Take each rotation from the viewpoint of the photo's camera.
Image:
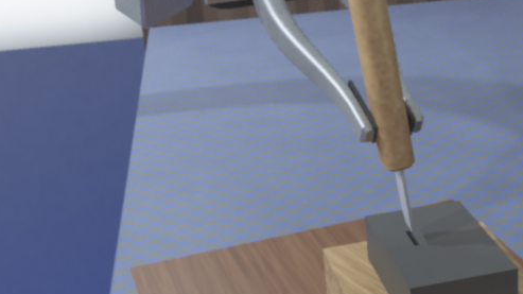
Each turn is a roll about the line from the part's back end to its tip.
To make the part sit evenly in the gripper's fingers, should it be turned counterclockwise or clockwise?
Counterclockwise
